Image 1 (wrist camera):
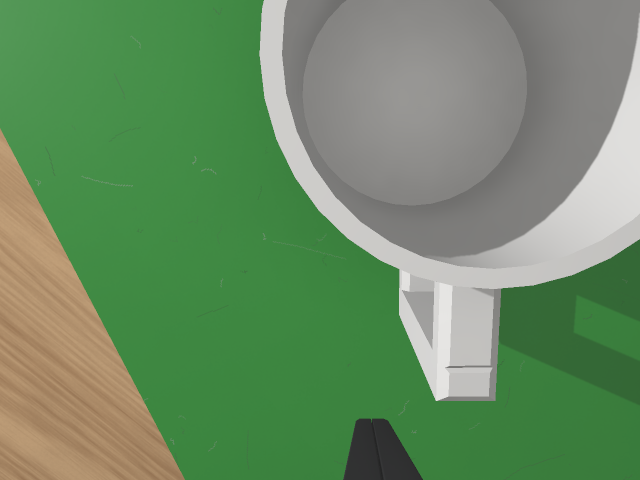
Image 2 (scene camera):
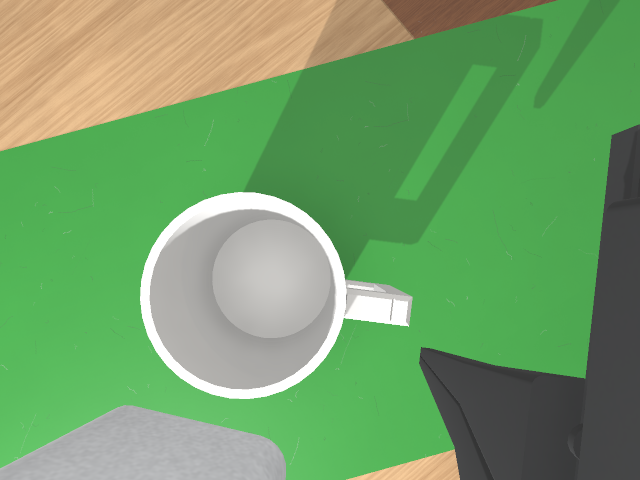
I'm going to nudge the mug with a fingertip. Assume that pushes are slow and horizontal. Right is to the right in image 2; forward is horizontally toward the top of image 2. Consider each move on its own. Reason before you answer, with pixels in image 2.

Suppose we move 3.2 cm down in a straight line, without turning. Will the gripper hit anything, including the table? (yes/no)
Path of the gripper's tip: (424, 355) to (407, 338)
Height above the table: 6.8 cm to 3.6 cm
Nothing is in the way.
Answer: no

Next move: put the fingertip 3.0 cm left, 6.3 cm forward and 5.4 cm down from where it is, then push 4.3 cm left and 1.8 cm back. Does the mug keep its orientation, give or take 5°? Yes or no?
Center of mass: (275, 285)
Path: (345, 216) to (269, 248)
Looking along the push, its line passes 1.9 cm right of the center of mass.
Pushing on the right turns it counterclockwise.
Answer: No

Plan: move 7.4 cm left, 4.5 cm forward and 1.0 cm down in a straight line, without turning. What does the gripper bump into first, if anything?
Path of the gripper's tip: (424, 355) to (252, 248)
Height above the table: 6.8 cm to 5.8 cm
After 1.9 cm, a finger hits the mug at (387, 323).
Answer: The mug
